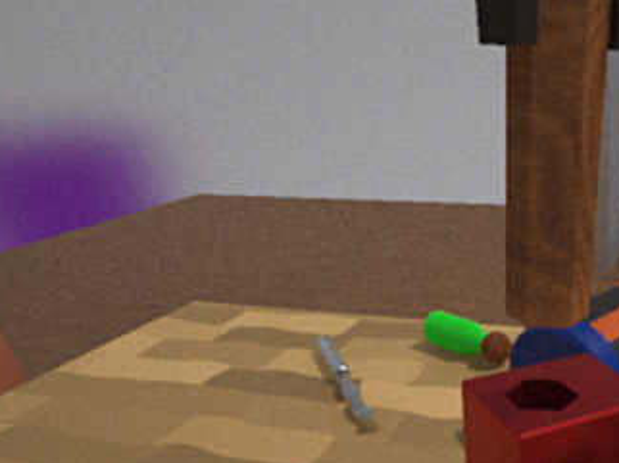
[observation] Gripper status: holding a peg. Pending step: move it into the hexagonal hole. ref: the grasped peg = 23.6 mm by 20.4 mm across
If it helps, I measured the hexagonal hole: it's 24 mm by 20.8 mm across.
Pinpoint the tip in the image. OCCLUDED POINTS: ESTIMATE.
[547, 316]
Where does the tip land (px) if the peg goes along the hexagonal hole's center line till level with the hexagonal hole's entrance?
[545, 405]
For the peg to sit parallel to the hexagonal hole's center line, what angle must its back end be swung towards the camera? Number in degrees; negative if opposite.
1
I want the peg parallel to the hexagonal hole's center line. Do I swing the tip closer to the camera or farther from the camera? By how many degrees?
Farther, 1 deg
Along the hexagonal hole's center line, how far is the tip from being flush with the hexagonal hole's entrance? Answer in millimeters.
28.7 mm
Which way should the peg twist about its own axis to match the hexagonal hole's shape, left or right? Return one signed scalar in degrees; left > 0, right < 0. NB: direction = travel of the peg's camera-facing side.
2
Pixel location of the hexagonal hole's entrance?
[541, 393]
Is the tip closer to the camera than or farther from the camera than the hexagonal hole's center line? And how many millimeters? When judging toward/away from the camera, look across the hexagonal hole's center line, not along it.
Closer, 7.7 mm
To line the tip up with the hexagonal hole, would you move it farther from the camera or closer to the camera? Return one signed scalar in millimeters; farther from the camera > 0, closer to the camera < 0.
7.7
